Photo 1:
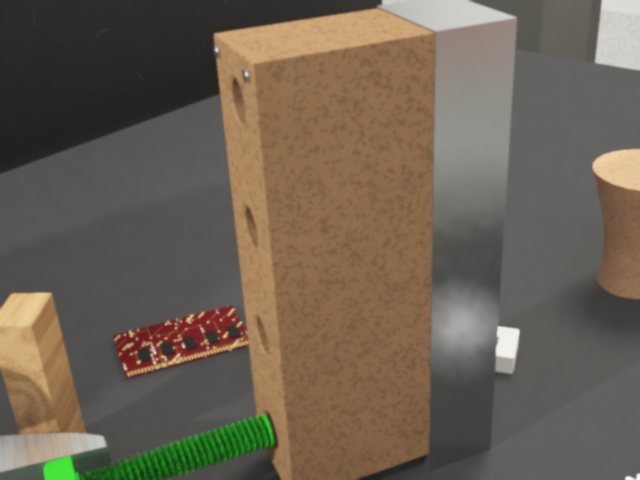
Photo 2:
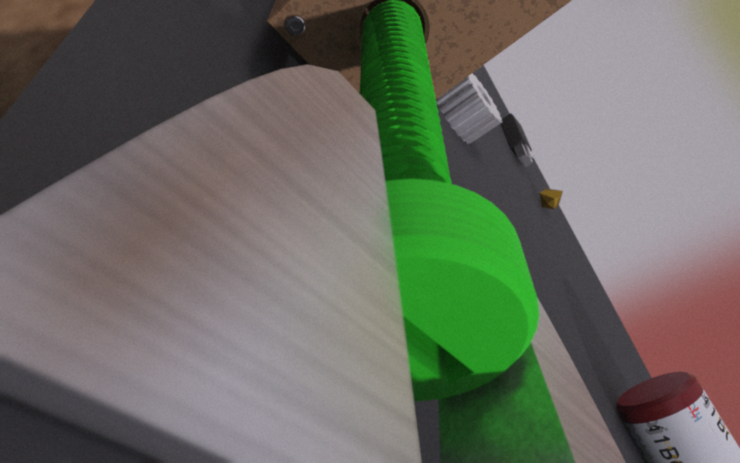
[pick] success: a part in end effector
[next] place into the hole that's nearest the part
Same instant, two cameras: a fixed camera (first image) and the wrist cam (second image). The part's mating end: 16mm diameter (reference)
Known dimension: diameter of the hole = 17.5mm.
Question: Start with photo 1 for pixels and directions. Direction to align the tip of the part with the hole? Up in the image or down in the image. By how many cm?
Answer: down, 0.04 cm
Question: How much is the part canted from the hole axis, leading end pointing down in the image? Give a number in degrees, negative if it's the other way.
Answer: 0
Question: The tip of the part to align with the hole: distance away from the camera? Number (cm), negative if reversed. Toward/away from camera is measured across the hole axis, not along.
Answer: -0.01
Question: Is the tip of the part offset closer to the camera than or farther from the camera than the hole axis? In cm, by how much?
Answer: farther, 0.01 cm
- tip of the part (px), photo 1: (268, 429)
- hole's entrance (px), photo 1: (271, 429)
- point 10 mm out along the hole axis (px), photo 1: (250, 436)
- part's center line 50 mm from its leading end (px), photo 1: (163, 463)
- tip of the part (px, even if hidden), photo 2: (392, 30)
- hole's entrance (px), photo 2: (392, 30)
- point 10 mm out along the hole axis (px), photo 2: (393, 45)
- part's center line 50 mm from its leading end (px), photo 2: (398, 127)
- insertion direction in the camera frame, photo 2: [0.01, -0.65, 0.76]
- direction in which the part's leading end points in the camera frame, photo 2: [0.01, -0.65, 0.76]
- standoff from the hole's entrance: 0.11 cm
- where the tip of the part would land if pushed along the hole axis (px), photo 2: (392, 28)
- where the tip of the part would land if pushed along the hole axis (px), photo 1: (270, 429)
